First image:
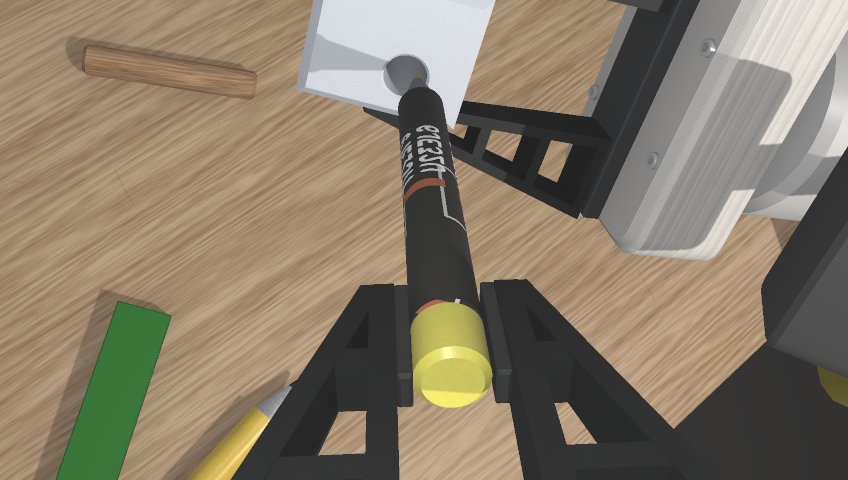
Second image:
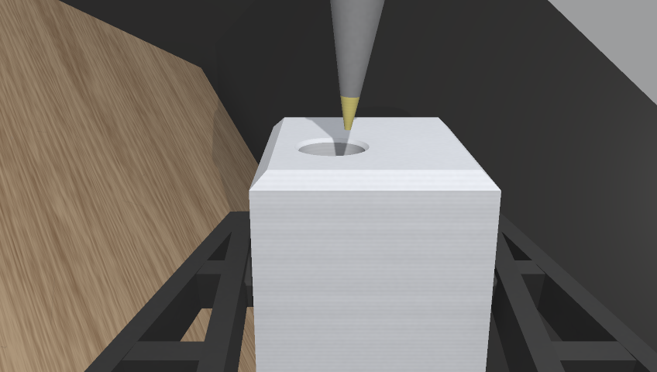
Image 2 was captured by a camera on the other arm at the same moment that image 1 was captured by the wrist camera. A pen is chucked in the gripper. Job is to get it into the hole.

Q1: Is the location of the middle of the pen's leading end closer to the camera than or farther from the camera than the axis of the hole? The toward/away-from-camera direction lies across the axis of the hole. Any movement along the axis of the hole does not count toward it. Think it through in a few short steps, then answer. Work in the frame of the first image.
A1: The first image: leading end at (416, 75), hole at (405, 77)
The second image: leading end at (347, 129), hole at (331, 146)
Let g be the gap along the axis, d the offset away from the first image's camera, and s the offset to the right in the first image
s ≈ 2.8 mm
In the first image it looks -0.5 mm out along the axis: 0.38 g + 0.93 d - 0.02 s = -0.5
In the second image it looks 2.6 mm out along the axis: 0.97 g - 0.05 d - 0.24 s = 2.6
Solving: g = 3.3 mm, d = -1.8 mm
=> closer

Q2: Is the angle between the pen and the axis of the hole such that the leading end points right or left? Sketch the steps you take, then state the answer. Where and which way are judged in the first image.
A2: Leading end at (416, 75)
50 mm back along its center line: (427, 165)
If it were straight, that would be at (413, 176)
The difference has a component of 13.2 px right
At about 5.29 px/mm, that's 13.2 / 5.29 = 2.5 mm
Its rear end leans asin(2.5 / 50) = 3° that way, so its leading end points left
=> left

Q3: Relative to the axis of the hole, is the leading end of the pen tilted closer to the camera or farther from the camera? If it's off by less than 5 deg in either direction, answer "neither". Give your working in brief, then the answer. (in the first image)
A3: Leading end at (416, 75)
50 mm back along its center line: (427, 165)
If it were straight, that would be at (413, 176)
The difference has a component of 12.0 px closer to the camera
At about 4.66 px/mm, that's 12.0 / 4.66 = 2.6 mm
Its rear end leans asin(2.6 / 50) = 3° that way, so its leading end points farther from the camera
=> neither

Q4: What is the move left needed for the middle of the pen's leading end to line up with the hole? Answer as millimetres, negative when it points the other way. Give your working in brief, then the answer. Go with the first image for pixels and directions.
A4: Leading end at (416, 75), hole at (405, 77)
Gap along the axis ≈ 3.3 mm
Pushed straight in, it lands at (417, 70)
Its miss has a component of 11.6 px right
Scale that way ≈ 4.09 px/mm
Offset = 11.6 / 4.09 = 2.8 mm
=> +2.8
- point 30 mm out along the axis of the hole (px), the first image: (401, 131)
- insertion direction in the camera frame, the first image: [0.01, -0.55, 0.83]
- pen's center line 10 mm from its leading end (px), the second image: (352, 64)
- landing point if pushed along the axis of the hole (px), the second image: (347, 150)

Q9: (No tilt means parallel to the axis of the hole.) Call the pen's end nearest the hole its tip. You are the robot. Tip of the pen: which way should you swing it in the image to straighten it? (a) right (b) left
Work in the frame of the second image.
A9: a
